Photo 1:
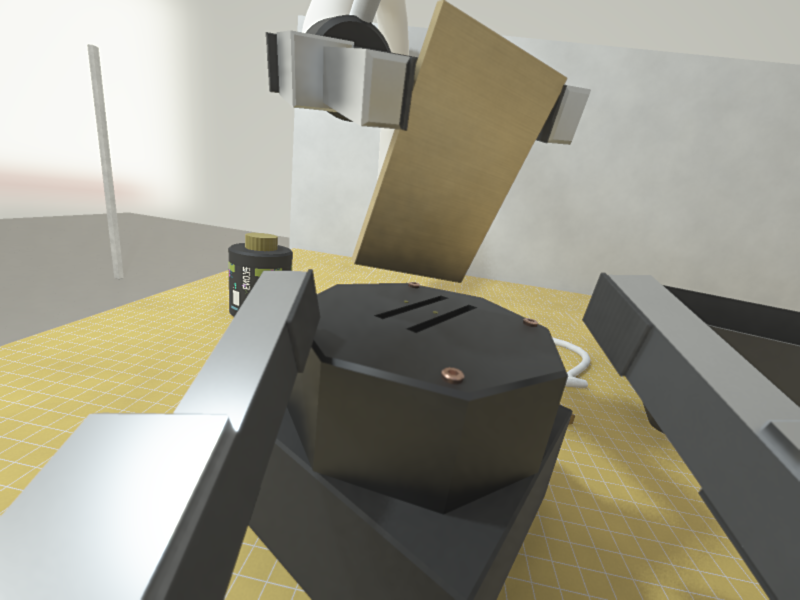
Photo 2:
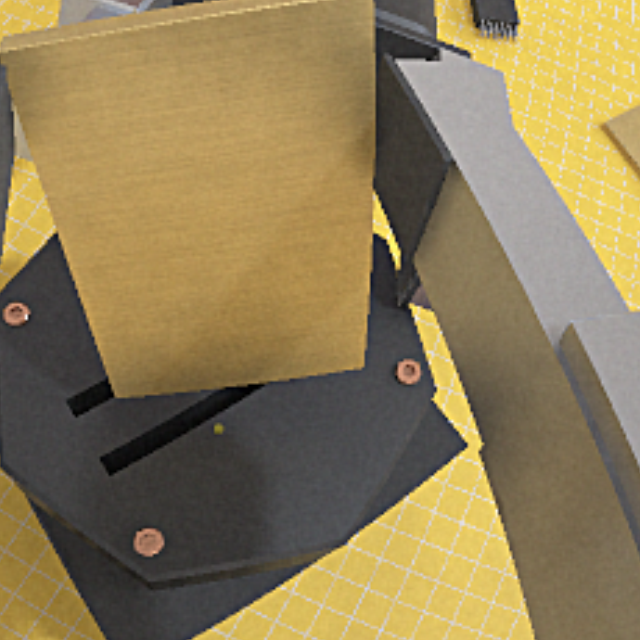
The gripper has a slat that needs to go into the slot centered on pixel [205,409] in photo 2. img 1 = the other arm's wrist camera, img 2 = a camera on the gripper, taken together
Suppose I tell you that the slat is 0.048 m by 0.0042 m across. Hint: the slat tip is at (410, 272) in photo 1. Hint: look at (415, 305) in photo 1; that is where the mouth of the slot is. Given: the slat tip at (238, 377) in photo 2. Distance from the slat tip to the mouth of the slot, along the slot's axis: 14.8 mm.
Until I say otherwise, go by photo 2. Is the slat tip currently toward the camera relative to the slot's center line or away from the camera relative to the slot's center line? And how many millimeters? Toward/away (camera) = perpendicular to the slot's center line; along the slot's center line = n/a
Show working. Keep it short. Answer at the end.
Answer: Photo 2: tip at (238, 377), slot at (205, 409)
Photo 1: tip at (410, 272), slot at (415, 305)
Let g be the gap along the axis, d the offset away from photo 2's camera, and s the offset to the right in photo 2
s ≈ 5.2 mm
In photo 2 it looks 7.1 mm out along the axis: 0.29 g + 0.95 d - 0.05 s = 7.1
In photo 1 it looks 12.8 mm out along the axis: 0.95 g - 0.3 d - 0.07 s = 12.8
Solving: g = 14.9 mm, d = 3.2 mm
So: away, 3.2 mm
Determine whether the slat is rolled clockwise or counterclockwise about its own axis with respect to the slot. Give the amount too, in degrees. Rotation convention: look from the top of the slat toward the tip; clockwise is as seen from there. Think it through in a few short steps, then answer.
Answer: Across its tip, its midline runs from (116, 390) to (361, 359)
Matched to the slot, that would run from (130, 439) to (335, 315)
So it's rolled about 29° clockwise
So: clockwise, 29 degrees
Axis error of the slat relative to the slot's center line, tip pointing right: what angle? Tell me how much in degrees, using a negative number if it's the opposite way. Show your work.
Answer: Tip at (238, 377)
50 mm back along its center line: (211, 182)
If it were straight, that would be at (269, 252)
The difference has a component of 70.5 px left
At about 7.1 px/mm, that's 70.5 / 7.1 = 9.9 mm
Its top leans asin(9.9 / 50) = 11° that way, so its tip points right
So: 11
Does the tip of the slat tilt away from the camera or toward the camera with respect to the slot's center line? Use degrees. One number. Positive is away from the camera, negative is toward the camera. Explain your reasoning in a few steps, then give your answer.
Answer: Tip at (238, 377)
50 mm back along its center line: (211, 182)
If it were straight, that would be at (269, 252)
The difference has a component of 68.4 px away from the camera
At about 6.06 px/mm, that's 68.4 / 6.06 = 11.3 mm
Its top leans asin(11.3 / 50) = 13° that way, so its tip points toward the camera
So: -13
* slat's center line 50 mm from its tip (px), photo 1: (466, 142)
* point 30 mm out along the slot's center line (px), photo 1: (427, 233)
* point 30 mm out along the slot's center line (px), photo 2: (213, 360)
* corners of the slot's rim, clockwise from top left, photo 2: (98, 458), (292, 343), (305, 359), (109, 476)
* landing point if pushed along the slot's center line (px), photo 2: (232, 400)
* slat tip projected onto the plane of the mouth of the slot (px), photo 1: (404, 307)
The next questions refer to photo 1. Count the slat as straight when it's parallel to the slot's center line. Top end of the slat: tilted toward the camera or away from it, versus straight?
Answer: Toward
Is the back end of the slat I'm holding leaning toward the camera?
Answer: Yes.
